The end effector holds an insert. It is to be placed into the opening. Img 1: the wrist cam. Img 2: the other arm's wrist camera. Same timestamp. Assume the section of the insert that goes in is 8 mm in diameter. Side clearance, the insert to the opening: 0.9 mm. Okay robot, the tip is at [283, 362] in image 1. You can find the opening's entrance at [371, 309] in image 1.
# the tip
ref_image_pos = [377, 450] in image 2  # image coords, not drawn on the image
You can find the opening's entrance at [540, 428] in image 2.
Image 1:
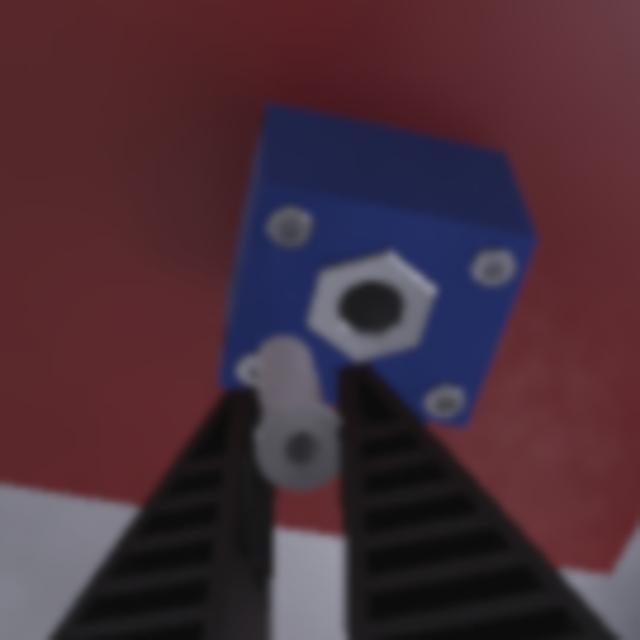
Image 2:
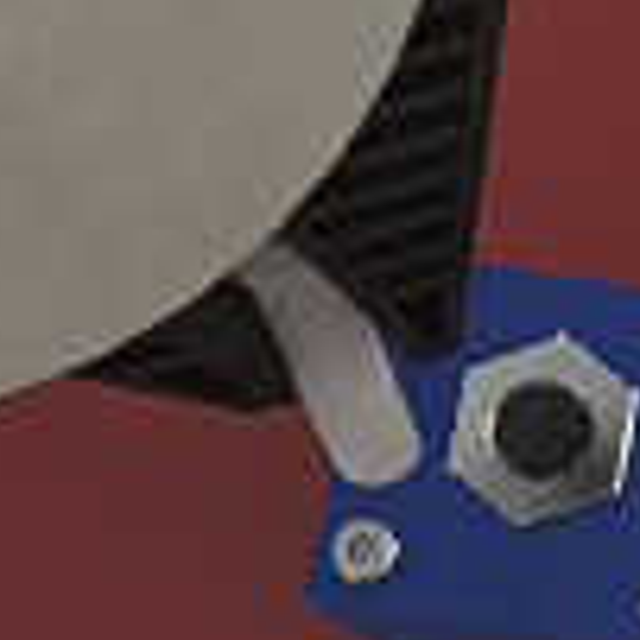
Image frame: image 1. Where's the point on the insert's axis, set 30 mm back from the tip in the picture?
[301, 444]
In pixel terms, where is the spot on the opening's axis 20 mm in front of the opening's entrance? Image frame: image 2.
[470, 352]
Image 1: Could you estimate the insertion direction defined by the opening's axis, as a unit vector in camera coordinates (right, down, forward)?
[0.00, -0.65, 0.76]
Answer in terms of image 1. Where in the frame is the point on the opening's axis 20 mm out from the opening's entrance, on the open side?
[379, 392]
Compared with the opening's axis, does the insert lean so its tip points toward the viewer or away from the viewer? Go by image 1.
away
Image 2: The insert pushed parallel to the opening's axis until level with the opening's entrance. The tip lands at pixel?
[407, 476]
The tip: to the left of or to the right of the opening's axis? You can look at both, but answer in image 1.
left
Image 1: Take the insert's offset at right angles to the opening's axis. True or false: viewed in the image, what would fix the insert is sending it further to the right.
True
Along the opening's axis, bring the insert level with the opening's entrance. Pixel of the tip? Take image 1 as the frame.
[284, 332]
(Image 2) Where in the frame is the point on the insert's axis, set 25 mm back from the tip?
[298, 273]
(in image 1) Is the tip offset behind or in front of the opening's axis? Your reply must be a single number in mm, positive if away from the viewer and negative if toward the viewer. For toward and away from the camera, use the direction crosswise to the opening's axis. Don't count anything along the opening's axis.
3.6
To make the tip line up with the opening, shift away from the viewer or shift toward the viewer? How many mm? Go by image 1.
toward, 3.6 mm
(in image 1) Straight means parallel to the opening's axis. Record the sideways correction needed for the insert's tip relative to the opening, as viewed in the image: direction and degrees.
Right, 6°
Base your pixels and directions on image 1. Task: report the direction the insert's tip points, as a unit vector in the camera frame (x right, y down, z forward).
[-0.09, -0.39, 0.91]
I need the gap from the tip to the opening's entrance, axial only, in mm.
7.8 mm
